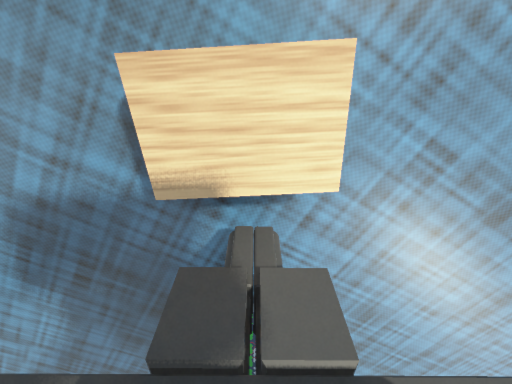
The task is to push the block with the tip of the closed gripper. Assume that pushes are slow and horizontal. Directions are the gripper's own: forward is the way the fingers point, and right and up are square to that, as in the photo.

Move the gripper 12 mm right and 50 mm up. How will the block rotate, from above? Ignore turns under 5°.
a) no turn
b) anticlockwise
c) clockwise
b

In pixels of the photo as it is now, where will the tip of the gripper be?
(297, 114)

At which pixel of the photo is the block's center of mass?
(242, 122)

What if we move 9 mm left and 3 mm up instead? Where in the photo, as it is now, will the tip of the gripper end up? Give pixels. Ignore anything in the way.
(229, 242)

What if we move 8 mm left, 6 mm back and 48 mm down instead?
(235, 339)
